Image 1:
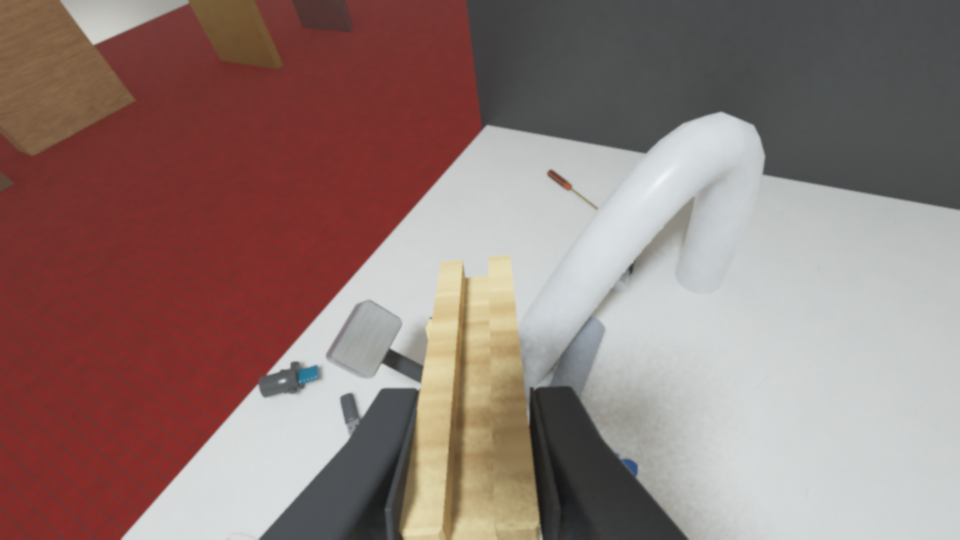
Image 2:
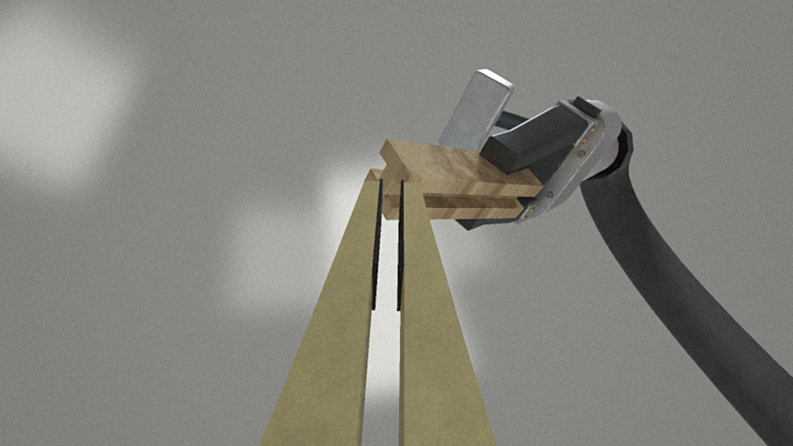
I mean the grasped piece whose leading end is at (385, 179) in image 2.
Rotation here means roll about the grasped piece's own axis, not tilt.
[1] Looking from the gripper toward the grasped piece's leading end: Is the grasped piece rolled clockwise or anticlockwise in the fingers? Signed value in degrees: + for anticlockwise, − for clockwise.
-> 6
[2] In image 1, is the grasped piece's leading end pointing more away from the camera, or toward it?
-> Away
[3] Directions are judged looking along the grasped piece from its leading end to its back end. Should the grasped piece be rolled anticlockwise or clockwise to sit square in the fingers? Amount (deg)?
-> Anticlockwise, 6 degrees
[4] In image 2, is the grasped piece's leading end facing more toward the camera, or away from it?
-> Toward
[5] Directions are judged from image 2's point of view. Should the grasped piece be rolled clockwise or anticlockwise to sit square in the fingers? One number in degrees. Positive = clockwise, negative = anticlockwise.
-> -6
